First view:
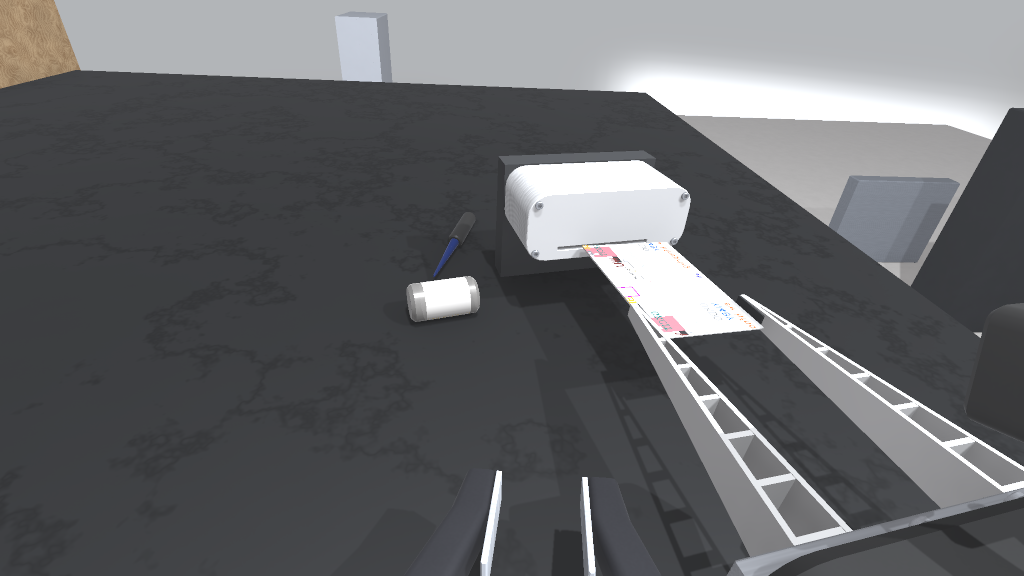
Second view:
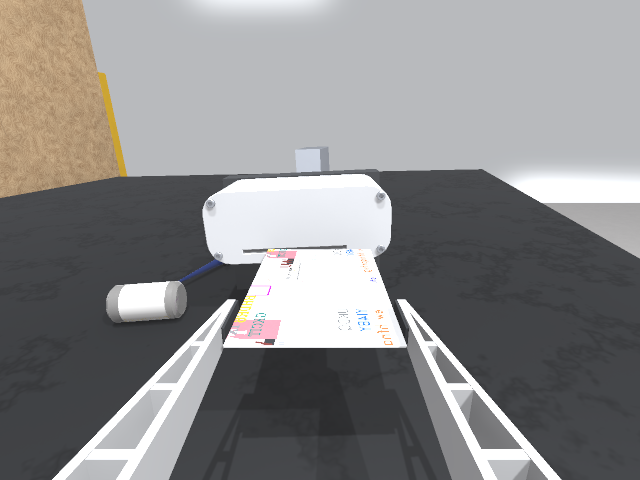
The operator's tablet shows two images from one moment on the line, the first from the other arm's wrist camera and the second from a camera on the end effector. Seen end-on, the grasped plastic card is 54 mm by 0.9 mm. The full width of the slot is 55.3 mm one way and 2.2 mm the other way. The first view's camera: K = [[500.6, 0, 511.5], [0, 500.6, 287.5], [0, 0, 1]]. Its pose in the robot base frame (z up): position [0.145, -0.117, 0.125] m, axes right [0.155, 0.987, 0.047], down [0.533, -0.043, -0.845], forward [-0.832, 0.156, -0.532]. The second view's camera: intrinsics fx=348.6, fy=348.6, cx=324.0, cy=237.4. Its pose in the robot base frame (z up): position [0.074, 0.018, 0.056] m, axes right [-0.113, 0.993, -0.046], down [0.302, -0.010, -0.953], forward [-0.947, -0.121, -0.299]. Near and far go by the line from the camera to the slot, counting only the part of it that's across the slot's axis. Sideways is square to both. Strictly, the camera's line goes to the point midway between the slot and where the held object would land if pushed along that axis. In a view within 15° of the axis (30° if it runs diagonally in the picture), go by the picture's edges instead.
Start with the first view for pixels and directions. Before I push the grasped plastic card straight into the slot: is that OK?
Not yet. Roll the grasped plastic card 3 deg counterclockwise, as seen from its rear end. Shift the grasped plastic card 9.2 mm left and 9.6 mm towards the camera. Then push it straight in.
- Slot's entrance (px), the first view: (603, 244)
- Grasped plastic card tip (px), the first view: (625, 244)
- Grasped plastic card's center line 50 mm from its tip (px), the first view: (670, 290)
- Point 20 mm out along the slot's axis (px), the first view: (618, 261)
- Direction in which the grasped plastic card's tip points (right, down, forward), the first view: [-0.26, -0.52, 0.81]
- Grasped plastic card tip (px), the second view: (319, 249)
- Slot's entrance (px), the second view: (294, 249)
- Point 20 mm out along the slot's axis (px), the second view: (291, 263)
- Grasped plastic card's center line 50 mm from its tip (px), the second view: (317, 292)
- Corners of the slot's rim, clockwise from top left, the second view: (243, 250), (345, 245), (346, 249), (243, 254)
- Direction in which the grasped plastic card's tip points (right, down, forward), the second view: [0.00, -0.30, 0.95]
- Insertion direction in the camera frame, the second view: [0.00, -0.30, 0.95]
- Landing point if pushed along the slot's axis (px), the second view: (319, 249)
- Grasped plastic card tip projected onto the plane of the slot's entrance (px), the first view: (624, 243)
